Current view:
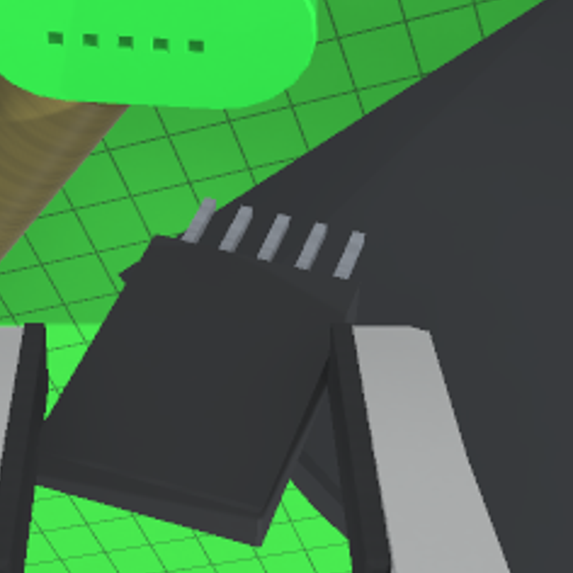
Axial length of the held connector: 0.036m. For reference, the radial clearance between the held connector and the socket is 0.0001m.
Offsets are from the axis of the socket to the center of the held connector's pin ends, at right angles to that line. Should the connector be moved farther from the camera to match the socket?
No
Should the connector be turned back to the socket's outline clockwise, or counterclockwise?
clockwise
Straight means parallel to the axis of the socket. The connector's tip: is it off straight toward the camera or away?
Away, by 3°.
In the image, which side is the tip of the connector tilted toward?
Right
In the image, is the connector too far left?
No
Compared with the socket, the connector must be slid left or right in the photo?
Left
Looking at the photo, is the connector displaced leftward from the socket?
No
